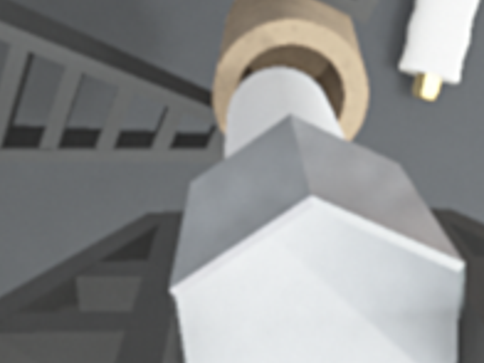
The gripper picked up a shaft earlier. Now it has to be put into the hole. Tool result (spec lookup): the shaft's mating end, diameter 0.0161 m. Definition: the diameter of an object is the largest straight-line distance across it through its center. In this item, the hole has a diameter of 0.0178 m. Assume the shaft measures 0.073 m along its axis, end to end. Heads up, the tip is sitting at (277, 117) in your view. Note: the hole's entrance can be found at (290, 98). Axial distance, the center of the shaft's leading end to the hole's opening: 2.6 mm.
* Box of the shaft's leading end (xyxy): [237, 76, 318, 157]
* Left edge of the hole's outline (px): (235, 99)
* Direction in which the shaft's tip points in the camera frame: [-0.03, -0.43, 0.90]
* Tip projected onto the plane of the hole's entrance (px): (277, 111)

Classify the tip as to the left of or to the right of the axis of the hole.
Left

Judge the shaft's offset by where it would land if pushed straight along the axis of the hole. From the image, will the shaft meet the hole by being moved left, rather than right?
No

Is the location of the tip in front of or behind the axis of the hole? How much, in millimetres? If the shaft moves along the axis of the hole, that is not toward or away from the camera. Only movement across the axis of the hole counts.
Behind, 2.1 mm

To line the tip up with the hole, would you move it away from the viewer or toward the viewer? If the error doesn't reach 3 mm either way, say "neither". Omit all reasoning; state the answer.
neither

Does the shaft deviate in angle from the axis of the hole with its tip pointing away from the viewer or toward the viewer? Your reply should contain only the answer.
Away

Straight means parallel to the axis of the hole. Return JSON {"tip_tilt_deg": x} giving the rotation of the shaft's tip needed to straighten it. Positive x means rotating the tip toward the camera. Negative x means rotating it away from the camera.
{"tip_tilt_deg": 10}
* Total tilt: 10 degrees
